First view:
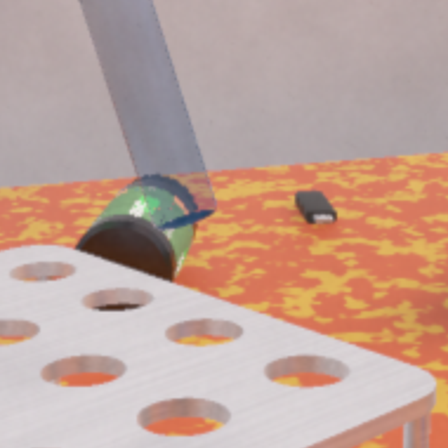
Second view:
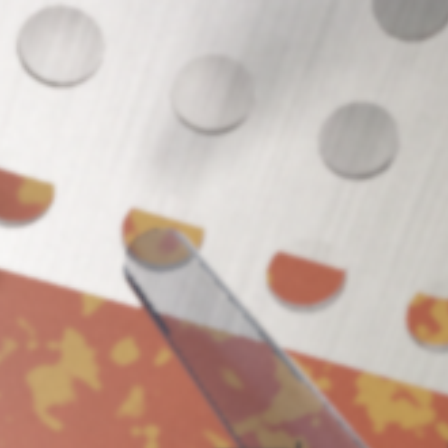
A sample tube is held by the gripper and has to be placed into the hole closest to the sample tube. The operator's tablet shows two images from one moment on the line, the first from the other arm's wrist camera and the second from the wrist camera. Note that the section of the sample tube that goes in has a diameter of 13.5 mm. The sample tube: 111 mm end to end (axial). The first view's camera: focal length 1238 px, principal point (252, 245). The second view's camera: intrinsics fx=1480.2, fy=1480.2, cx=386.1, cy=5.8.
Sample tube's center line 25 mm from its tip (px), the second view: (194, 309)
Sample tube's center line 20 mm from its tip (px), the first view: (155, 124)
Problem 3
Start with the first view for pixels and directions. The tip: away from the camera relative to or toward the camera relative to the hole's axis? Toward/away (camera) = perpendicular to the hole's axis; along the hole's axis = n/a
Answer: Toward
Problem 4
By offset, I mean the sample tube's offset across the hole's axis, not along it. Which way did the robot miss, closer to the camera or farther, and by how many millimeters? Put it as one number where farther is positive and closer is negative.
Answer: -5.0 mm
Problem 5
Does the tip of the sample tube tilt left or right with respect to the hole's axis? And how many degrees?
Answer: Right, 16°
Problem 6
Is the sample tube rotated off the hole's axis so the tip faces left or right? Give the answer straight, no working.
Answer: Right
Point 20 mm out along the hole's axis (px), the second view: (160, 277)
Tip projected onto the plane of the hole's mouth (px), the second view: (161, 207)
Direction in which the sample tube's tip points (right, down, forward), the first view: [0.29, 0.93, 0.21]
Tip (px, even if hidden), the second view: (157, 261)
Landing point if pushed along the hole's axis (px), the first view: (190, 340)
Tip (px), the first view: (186, 219)
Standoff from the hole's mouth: 25.7 mm
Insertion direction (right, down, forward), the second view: [-0.12, -0.26, 0.96]
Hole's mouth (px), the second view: (162, 233)
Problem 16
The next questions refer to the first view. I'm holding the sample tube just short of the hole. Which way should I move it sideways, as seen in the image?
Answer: Right.
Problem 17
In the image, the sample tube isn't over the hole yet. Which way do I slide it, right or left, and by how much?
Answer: Right, 2.8 mm
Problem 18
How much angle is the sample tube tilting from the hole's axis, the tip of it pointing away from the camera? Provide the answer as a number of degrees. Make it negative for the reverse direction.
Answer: -4
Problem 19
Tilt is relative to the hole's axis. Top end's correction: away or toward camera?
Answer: toward
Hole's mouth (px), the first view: (204, 332)
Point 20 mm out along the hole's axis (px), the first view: (201, 240)
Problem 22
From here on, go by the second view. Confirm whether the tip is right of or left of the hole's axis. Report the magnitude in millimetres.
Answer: Left, 0.6 mm
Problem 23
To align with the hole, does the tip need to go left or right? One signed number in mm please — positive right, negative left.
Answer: +0.6
